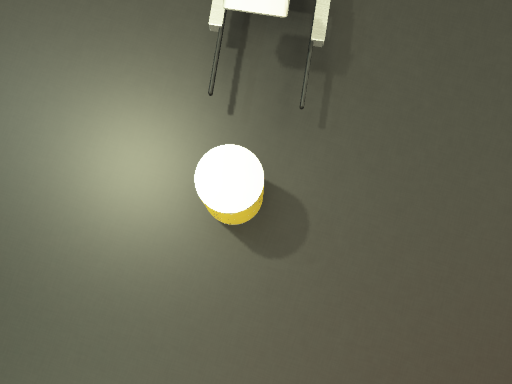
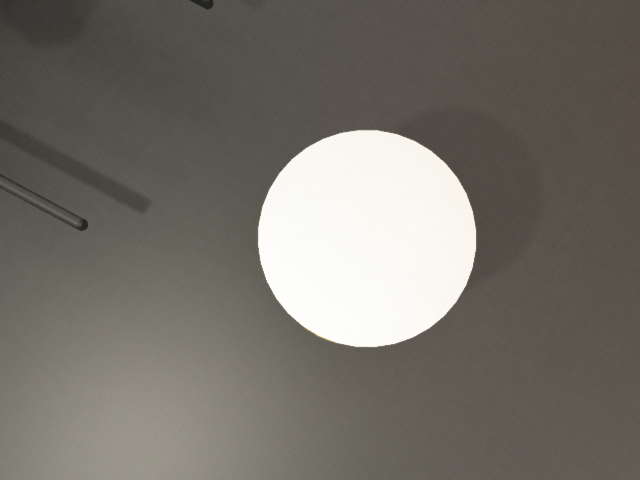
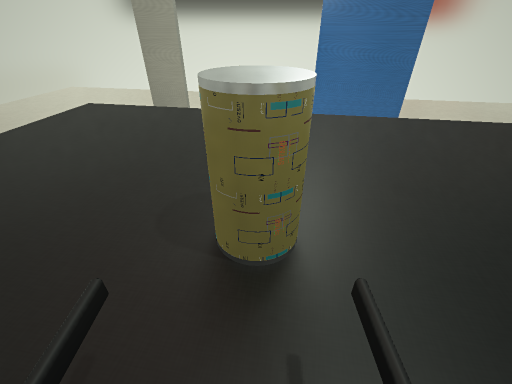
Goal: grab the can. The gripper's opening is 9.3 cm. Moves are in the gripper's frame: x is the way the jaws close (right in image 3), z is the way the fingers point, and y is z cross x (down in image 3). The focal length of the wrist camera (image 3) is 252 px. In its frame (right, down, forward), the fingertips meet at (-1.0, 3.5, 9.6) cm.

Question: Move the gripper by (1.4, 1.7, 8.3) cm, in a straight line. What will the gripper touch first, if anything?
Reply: Nothing
